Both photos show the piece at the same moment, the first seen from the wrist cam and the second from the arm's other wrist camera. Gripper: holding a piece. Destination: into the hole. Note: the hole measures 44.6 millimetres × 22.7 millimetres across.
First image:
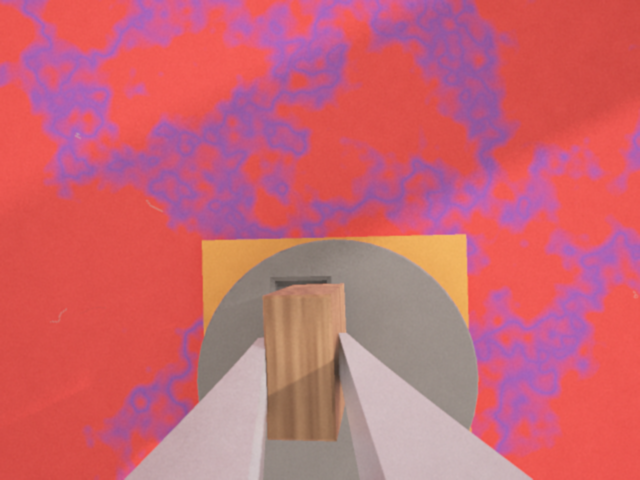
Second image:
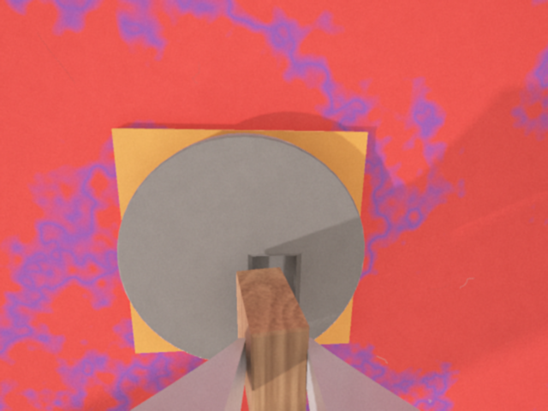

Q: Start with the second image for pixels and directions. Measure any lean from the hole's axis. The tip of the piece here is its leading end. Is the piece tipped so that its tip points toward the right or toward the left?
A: Its tip points toward the left.
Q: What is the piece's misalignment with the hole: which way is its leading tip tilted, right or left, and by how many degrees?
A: Left, 6 degrees
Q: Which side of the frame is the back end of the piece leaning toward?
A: Right
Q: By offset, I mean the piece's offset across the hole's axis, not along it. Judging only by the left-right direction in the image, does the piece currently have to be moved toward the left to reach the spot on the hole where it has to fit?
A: No
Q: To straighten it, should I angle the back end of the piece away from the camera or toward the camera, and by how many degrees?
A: Toward the camera, 2 degrees
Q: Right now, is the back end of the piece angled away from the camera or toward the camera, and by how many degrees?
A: Away from the camera, 2 degrees
